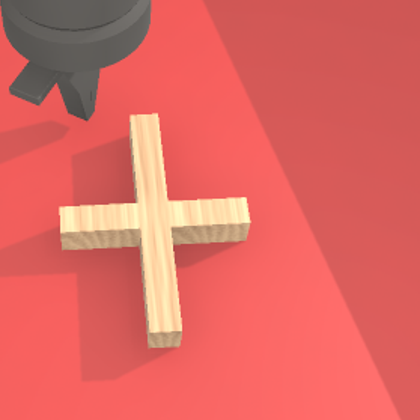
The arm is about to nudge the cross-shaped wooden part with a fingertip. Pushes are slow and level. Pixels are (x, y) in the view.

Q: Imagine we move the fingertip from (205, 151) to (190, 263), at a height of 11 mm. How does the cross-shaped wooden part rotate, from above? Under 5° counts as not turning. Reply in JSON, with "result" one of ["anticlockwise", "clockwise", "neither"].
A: {"result": "clockwise"}
